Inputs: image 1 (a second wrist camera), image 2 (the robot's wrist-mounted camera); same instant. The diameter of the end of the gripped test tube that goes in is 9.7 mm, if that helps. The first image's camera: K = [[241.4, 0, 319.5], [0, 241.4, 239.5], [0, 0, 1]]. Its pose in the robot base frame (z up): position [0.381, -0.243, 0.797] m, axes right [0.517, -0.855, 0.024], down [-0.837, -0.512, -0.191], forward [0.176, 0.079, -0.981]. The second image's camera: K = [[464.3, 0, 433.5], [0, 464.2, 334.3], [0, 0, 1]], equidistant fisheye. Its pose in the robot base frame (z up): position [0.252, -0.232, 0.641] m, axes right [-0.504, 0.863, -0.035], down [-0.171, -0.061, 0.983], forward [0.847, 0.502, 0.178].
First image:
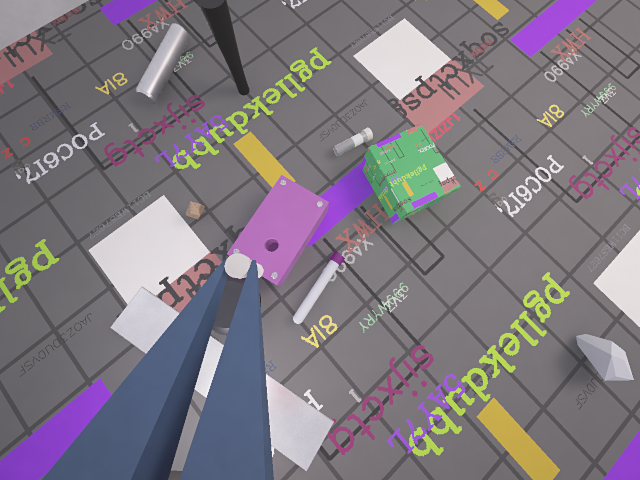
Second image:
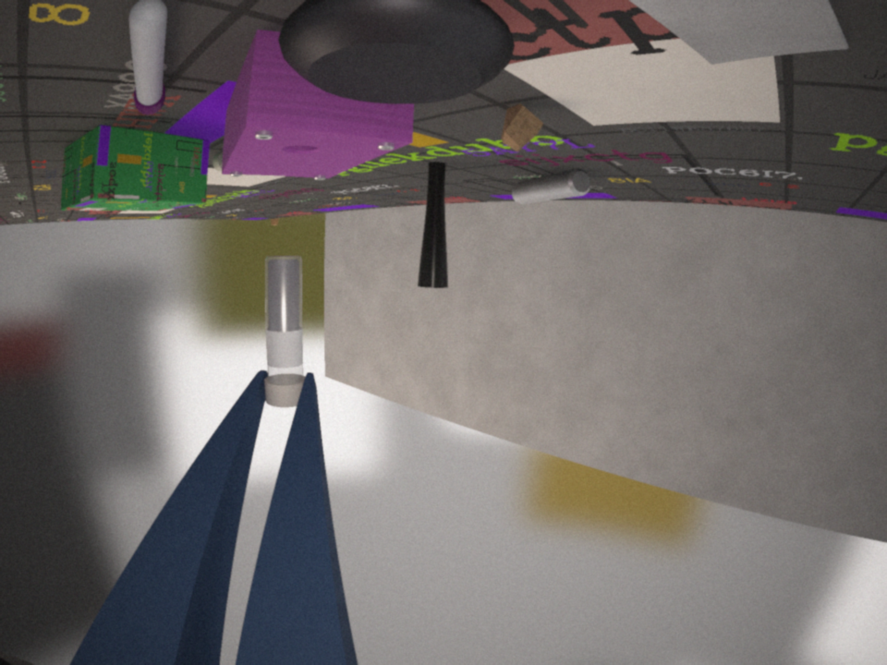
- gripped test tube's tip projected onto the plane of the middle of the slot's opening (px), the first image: (266, 273)
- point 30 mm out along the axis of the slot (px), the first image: (263, 237)
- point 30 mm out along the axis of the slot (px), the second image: (297, 246)
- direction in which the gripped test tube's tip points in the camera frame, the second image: [0.04, -0.98, -0.19]
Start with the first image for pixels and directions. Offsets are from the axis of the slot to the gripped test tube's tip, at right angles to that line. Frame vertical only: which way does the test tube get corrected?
Toward the top
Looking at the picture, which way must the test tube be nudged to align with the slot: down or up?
Up
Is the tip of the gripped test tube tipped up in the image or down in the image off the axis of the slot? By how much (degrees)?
0°
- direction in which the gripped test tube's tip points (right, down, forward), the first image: [-0.02, 0.20, 0.98]
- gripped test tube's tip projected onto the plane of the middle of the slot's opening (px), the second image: (288, 131)
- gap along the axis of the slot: 32.5 mm
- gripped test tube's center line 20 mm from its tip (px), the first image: (247, 268)
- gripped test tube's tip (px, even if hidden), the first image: (256, 271)
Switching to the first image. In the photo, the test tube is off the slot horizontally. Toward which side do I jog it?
The right side
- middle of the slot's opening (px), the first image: (271, 245)
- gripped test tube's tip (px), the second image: (283, 256)
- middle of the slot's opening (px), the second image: (301, 149)
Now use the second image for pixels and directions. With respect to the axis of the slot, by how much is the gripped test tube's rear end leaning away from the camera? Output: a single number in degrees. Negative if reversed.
0
